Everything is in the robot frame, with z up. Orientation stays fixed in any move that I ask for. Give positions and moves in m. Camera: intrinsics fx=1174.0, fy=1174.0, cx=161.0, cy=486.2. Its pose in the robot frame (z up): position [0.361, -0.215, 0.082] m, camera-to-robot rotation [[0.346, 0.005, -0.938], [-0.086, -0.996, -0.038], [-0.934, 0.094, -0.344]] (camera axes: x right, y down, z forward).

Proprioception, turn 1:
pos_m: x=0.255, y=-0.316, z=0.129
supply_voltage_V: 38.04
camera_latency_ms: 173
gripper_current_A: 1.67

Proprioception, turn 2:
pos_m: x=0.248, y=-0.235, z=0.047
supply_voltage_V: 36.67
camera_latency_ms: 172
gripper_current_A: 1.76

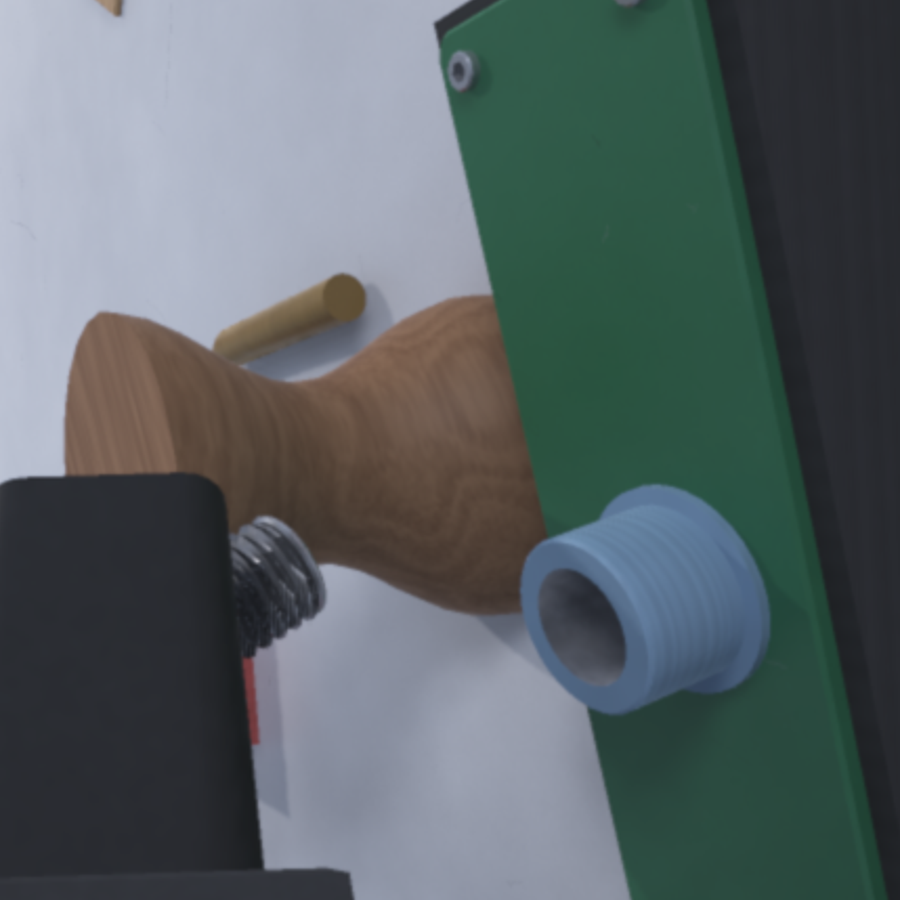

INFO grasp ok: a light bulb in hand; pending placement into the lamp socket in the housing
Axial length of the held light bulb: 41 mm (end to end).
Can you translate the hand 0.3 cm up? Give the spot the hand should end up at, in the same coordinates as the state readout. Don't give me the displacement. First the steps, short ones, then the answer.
Now at x=0.248, y=-0.235, z=0.047
Move by x=0.000, y=0.000, z=0.003
x: 0.248 + 0.000 = 0.248
y: -0.235 + 0.000 = -0.235
z: 0.047 + 0.003 = 0.050
Answer: x=0.248, y=-0.235, z=0.050
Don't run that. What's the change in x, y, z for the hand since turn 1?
x=-0.007, y=0.081, z=-0.082
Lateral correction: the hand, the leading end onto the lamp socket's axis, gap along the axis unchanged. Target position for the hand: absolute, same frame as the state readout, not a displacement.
x=0.253, y=-0.251, z=0.044
